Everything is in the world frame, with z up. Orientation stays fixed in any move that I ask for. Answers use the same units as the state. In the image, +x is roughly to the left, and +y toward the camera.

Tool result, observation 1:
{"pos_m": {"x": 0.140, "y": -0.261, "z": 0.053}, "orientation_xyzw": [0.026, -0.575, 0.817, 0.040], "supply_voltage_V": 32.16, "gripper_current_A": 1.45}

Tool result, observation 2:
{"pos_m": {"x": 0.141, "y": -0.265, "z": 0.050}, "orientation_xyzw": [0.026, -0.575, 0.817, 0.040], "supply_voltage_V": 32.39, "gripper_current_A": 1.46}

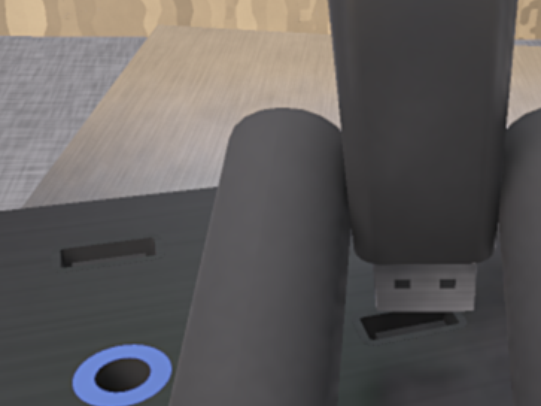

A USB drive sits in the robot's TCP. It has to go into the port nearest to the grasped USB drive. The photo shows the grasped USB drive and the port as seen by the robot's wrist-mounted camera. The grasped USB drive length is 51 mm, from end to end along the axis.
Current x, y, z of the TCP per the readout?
{"x": 0.141, "y": -0.265, "z": 0.050}

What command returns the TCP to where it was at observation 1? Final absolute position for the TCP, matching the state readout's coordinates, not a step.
{"x": 0.140, "y": -0.261, "z": 0.053}

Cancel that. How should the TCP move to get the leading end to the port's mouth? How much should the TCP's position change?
{"x": 0.001, "y": -0.004, "z": -0.007}

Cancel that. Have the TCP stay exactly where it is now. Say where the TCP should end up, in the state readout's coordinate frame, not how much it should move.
{"x": 0.141, "y": -0.265, "z": 0.050}
